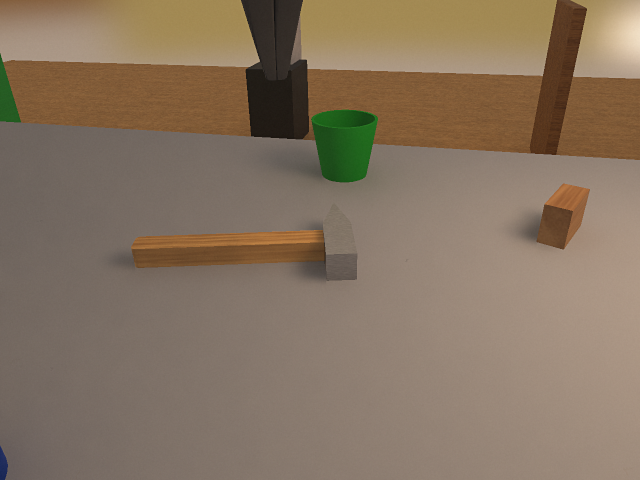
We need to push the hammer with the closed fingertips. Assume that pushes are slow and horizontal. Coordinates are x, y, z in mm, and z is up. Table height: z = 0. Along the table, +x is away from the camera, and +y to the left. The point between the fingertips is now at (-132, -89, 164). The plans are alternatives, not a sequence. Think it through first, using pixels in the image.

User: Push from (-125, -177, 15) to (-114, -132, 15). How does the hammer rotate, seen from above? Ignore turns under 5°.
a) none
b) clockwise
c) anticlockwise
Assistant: Center of mass: (327, 244)
Path: (385, 247) to (334, 242)
Looking along the push, its line passes 1 mm right of the center of mass.
That leaves almost no lever to turn it.
Answer: a

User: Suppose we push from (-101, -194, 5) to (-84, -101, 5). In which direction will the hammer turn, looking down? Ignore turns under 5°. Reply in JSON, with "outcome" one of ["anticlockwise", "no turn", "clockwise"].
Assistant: Center of mass: (327, 244)
Path: (400, 243) to (302, 236)
Looking along the push, its line passes 24 mm right of the center of mass.
Pushing on the right turns it counterclockwise.
Answer: {"outcome": "anticlockwise"}

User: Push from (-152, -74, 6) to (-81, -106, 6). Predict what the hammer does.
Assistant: Center of mass: (327, 244)
Path: (268, 274) to (307, 234)
Looking along the push, its line passes 31 mm left of the center of mass.
Pushing on the left turns it clockwise.
Answer: It slides, and turns clockwise by about 55° (seen from above).
